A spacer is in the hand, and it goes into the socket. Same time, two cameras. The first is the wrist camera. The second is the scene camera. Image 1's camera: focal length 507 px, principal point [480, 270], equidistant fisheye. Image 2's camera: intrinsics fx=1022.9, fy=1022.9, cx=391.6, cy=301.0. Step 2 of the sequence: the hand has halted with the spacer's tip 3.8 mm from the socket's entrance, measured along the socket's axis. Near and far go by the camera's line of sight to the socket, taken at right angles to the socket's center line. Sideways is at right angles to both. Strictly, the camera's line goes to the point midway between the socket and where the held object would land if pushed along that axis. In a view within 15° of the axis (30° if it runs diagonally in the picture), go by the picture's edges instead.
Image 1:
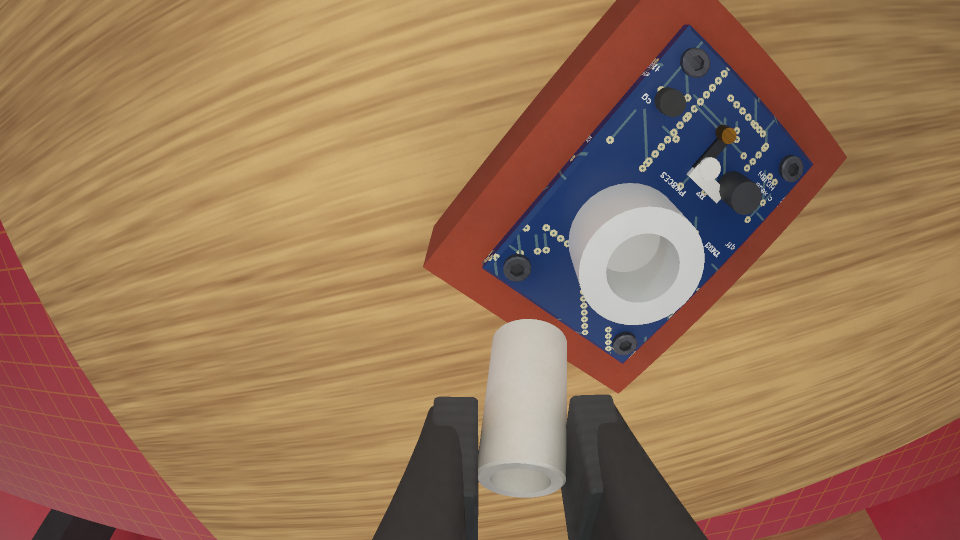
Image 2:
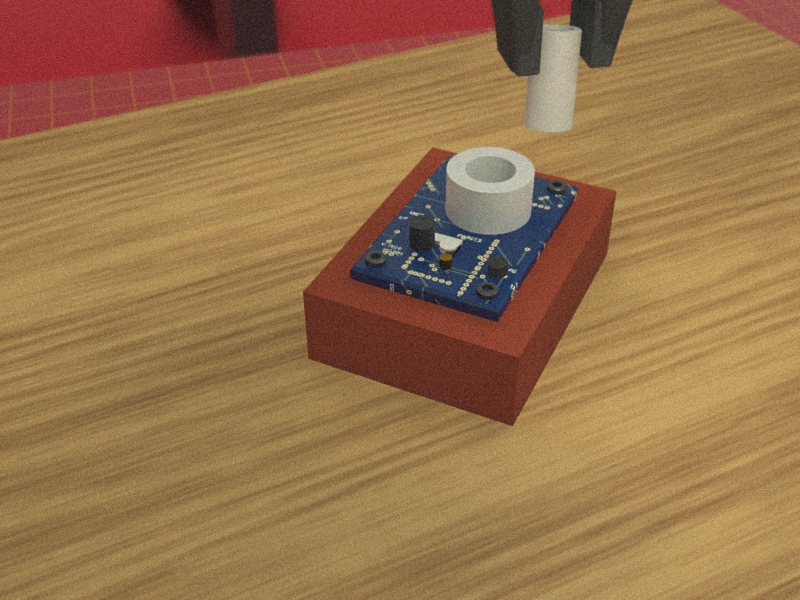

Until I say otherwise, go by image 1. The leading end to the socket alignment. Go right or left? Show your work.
Leading end at [529, 344], socket at [643, 269]
Gap along the axis ≈ 3.8 mm
Pushed straight in, it lands at [528, 333]
Its miss has a component of 129.8 px left
Scale that way ≈ 5.01 px/mm
Offset = 129.8 / 5.01 = 25.9 mm
Answer: Right
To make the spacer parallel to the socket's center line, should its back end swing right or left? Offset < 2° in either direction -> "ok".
Right
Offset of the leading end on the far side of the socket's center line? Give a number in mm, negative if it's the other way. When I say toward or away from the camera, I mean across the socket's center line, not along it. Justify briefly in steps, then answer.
Image 1: leading end at [529, 344], socket at [643, 269]
Image 2: leading end at [547, 126], socket at [490, 169]
Let g be the gap along the axis, d the offset away from image 1's camera, and s the offset to the right in image 1
s ≈ -25.9 mm
In image 1 it looks 1.7 mm out along the axis: 0.53 g + 0.82 d + 0.21 s = 1.7
In image 2 it looks 14.0 mm out along the axis: 0.85 g + 0.41 d - 0.32 s = 14.0
Solving: g = 3.7 mm, d = 6.3 mm
Answer: +6.3
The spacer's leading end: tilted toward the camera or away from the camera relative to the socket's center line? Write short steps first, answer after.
Leading end at [529, 344]
20 mm back along its center line: [524, 432]
If it were straight, that would be at [536, 413]
The difference has a component of 17.8 px away from the camera
At about 4.25 px/mm, that's 17.8 / 4.25 = 4.2 mm
Its back end leans asin(4.2 / 20) = 12° that way, so its leading end points toward the camera
Answer: Toward
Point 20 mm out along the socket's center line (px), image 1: [674, 325]
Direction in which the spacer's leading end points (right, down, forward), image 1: [0.11, -0.67, 0.74]
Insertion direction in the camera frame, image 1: [0.02, -0.46, 0.89]
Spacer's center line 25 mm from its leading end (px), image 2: [555, 43]
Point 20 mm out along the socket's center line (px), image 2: [494, 108]
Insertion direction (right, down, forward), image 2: [0.01, 0.78, 0.63]
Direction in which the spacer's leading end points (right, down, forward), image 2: [-0.03, 0.92, 0.39]
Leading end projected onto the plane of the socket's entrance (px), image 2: [546, 137]
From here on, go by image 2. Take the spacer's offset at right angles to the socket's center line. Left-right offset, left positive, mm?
-16.1 mm
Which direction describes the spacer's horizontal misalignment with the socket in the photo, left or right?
Right
